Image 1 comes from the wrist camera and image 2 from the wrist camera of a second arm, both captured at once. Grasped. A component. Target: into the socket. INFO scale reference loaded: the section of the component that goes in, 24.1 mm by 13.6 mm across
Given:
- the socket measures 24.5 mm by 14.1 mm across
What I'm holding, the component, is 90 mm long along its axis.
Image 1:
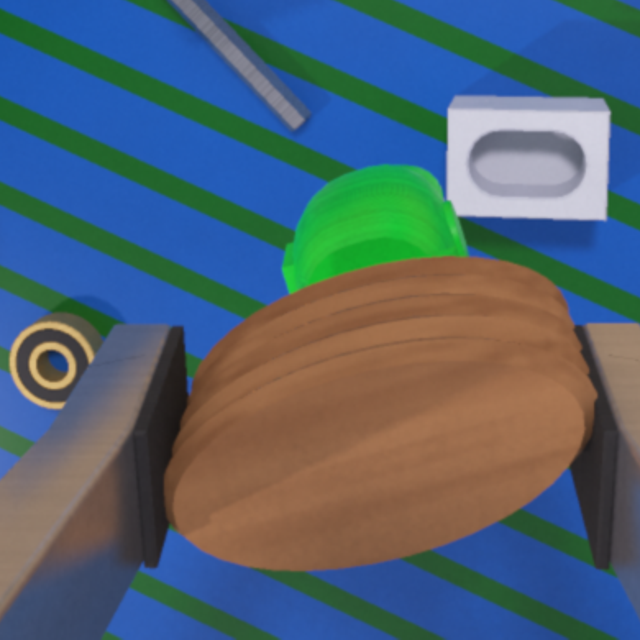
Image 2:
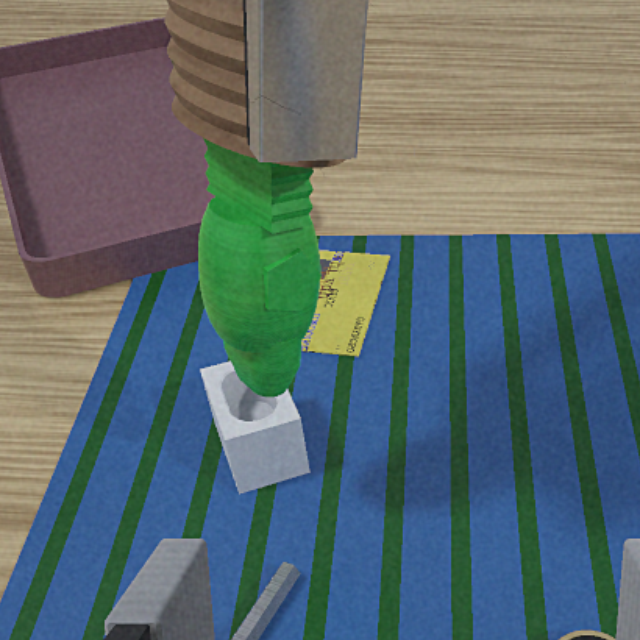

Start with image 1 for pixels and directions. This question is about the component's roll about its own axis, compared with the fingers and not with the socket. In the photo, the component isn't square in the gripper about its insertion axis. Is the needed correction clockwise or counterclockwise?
Clockwise
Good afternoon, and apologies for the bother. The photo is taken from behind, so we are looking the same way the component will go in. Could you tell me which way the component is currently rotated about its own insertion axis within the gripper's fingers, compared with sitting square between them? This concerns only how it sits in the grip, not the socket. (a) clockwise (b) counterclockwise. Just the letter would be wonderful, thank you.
b
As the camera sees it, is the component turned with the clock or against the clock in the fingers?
against
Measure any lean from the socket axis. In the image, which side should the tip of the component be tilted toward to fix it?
Right
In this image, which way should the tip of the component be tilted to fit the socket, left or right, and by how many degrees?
Right, 6.8 degrees
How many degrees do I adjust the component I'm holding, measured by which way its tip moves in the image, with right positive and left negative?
6.8°
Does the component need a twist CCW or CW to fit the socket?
It needs a 17.9° twist CW.
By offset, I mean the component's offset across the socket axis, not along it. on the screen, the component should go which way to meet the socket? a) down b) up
b
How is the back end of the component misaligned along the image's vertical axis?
Tilted down
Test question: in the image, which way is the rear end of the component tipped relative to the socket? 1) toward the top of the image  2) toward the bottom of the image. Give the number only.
2
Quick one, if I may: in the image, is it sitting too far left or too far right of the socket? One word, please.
left
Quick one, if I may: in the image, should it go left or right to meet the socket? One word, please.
right
